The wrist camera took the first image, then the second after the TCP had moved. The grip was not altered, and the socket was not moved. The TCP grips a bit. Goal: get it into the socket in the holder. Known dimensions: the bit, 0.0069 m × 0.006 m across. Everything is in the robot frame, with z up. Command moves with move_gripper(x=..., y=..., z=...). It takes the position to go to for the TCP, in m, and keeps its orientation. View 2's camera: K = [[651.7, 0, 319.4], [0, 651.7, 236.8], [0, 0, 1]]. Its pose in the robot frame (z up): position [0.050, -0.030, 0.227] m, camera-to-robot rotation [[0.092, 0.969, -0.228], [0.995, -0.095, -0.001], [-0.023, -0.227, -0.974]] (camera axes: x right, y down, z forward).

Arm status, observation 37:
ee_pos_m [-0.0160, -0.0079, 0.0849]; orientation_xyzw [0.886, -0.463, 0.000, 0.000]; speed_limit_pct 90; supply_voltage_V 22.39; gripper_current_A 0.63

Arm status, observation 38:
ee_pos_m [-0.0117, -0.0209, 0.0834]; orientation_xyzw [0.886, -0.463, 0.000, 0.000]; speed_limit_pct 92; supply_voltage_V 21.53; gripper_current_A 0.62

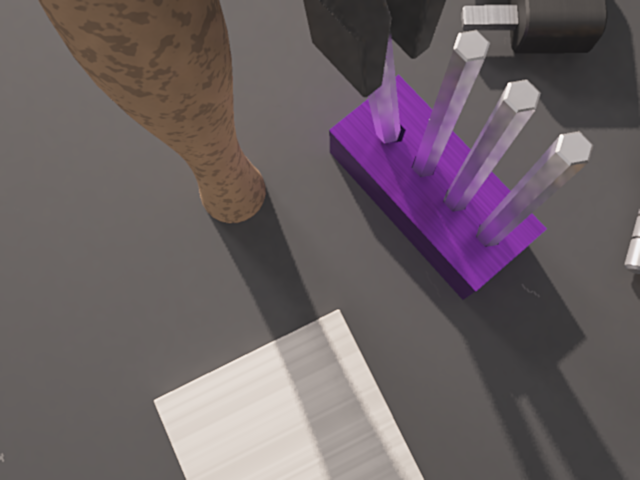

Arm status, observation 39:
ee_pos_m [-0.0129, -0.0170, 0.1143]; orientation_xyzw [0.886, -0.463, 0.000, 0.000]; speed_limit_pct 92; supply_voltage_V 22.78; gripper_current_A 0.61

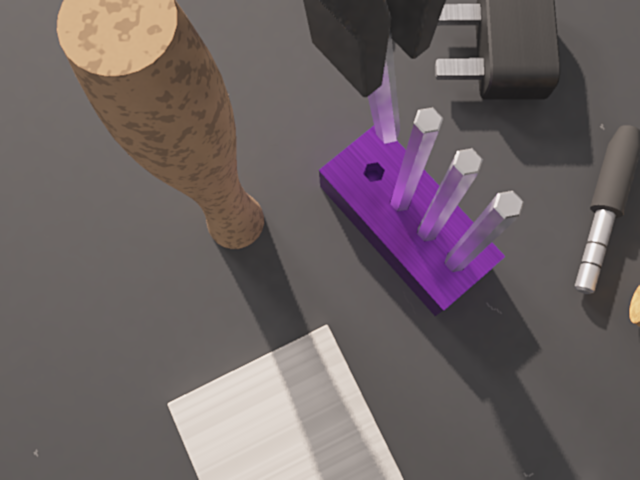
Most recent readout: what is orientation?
[0.886, -0.463, 0.000, 0.000]
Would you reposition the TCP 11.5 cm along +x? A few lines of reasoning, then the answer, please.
Now at [-0.0129, -0.0170, 0.1143]
Move by [0.1150, 0.0000, 0.0000]
x: -0.0129 + 0.1150 = 0.1021
y: -0.0170 + 0.0000 = -0.0170
z: 0.1143 + 0.0000 = 0.1143
Answer: move_gripper(x=0.1021, y=-0.0170, z=0.1143)
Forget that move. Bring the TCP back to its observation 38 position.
move_gripper(x=-0.0117, y=-0.0209, z=0.0834)
